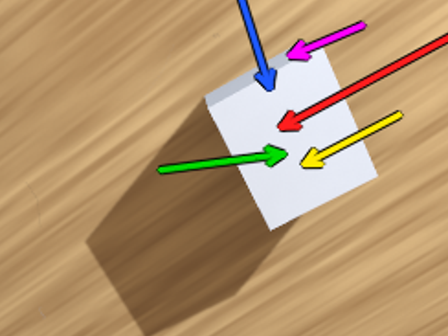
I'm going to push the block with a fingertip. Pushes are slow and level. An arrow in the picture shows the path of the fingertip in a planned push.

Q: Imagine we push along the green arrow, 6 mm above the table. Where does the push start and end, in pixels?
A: From (160, 170) to (282, 154)

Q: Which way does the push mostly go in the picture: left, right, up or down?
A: right

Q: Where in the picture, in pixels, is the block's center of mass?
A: (286, 133)

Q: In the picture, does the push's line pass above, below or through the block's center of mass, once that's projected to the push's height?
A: Below it

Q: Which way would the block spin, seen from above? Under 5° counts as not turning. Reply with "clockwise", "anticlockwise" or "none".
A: anticlockwise
